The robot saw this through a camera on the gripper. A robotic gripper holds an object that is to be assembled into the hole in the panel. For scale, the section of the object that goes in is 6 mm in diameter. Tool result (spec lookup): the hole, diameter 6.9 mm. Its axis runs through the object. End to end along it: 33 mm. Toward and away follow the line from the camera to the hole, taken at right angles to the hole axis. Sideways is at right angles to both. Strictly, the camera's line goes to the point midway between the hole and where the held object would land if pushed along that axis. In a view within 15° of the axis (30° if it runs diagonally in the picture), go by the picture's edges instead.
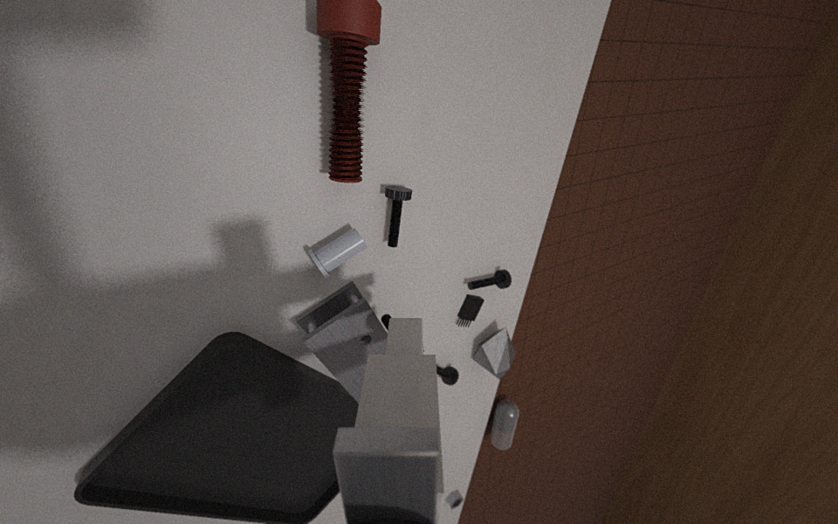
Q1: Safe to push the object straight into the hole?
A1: No. Shift the object 0.016 m to the left and 0.006 m further from the camera. Then guide it straight in.
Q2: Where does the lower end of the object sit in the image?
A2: [385, 318]
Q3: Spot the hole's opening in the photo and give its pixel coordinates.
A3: [365, 340]
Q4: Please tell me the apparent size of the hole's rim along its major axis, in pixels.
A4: 13
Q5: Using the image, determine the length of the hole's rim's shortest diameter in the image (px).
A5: 9
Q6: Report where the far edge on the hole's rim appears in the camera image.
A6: [368, 343]
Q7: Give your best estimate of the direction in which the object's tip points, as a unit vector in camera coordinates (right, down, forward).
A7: [-0.45, -0.41, 0.79]
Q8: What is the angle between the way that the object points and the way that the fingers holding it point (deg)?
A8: 27
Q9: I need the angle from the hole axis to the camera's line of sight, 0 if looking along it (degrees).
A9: 43
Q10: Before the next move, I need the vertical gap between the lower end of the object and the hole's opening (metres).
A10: 0.001
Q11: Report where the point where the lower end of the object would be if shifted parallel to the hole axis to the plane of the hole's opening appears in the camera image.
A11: [384, 317]
